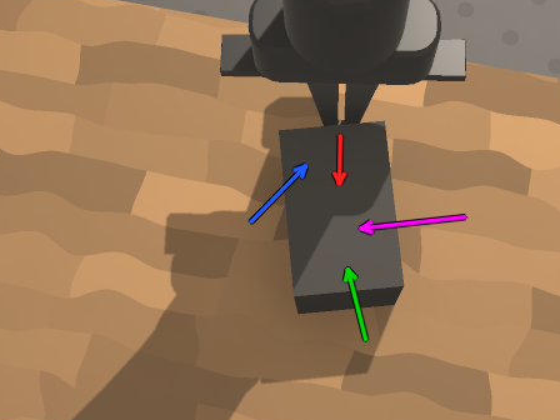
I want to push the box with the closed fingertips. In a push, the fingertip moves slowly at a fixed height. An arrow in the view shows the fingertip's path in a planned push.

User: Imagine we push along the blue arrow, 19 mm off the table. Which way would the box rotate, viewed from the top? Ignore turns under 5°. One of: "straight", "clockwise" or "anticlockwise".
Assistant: clockwise
